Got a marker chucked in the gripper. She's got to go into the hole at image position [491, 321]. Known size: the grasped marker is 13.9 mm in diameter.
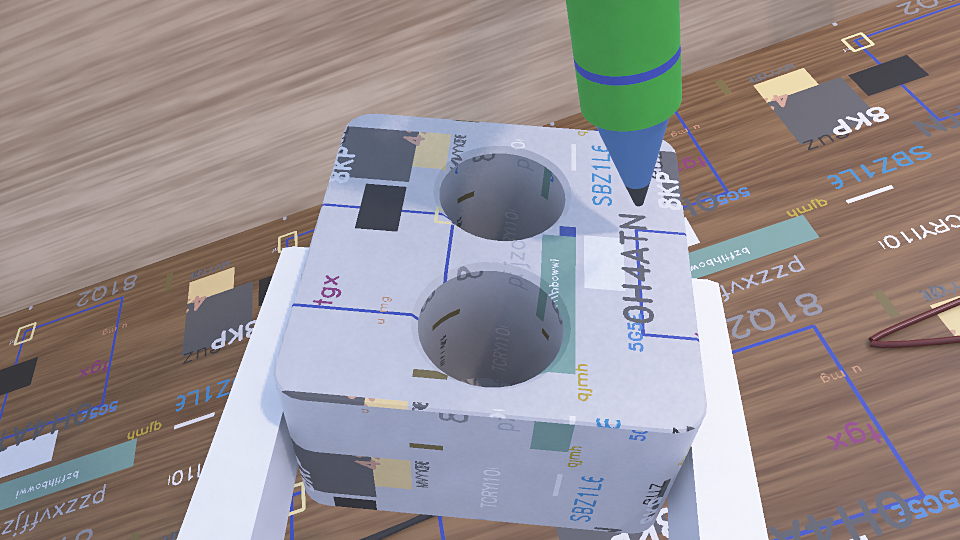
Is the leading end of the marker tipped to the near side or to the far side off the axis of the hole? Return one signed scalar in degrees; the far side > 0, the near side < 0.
0
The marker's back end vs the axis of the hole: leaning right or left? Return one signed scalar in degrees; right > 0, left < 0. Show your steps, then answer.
Leading end at [639, 203]
30 mm back along its center line: [624, 30]
If it were straight, that would be at [682, 33]
The difference has a component of 57.3 px left
At about 7.94 px/mm, that's 57.3 / 7.94 = 7.2 mm
Its back end leans asin(7.2 / 30) = 14° that way, so its leading end points right
Final answer: -14
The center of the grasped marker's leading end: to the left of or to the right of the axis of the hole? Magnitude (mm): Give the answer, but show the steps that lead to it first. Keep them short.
Leading end at [639, 203], hole at [491, 321]
Gap along the axis ≈ 7.0 mm
Pushed straight in, it lands at [630, 234]
Its miss has a component of 122.3 px right
Scale that way ≈ 6.55 px/mm
Offset = 122.3 / 6.55 = 18.7 mm
Final answer: Right, 18.7 mm
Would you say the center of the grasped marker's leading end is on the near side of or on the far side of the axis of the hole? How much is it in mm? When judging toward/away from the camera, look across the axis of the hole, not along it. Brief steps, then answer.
Leading end at [639, 203], hole at [491, 321]
Gap along the axis ≈ 7.0 mm
Pushed straight in, it lands at [630, 234]
Its miss has a component of 109.7 px to the far side
Scale that way ≈ 4.89 px/mm
Offset = 109.7 / 4.89 = 22.4 mm
Final answer: Far side, 22.4 mm
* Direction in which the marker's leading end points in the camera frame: [0.20, 0.68, 0.70]
